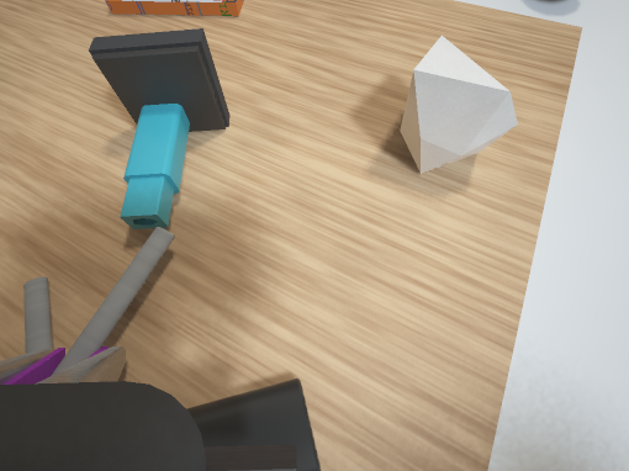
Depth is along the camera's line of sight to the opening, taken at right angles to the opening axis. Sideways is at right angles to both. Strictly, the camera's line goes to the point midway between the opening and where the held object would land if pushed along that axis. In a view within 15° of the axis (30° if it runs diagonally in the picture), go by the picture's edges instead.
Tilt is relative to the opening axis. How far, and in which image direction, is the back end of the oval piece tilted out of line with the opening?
24° to the left
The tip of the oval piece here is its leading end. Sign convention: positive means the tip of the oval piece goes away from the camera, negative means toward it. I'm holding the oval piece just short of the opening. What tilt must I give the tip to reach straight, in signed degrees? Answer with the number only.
13
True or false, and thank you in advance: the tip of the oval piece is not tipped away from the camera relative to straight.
True
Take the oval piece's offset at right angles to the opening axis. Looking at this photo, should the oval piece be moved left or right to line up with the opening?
It should be moved left.
